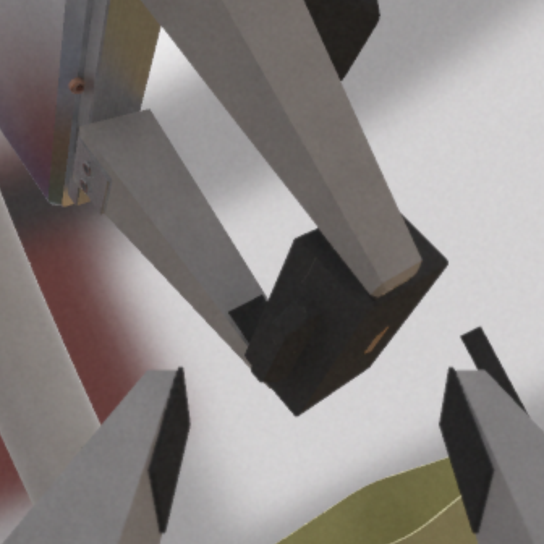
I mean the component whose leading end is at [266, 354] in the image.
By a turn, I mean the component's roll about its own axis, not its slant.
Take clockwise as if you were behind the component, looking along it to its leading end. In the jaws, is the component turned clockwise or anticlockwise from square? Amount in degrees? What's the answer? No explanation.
Clockwise, 11°

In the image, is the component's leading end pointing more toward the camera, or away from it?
Toward
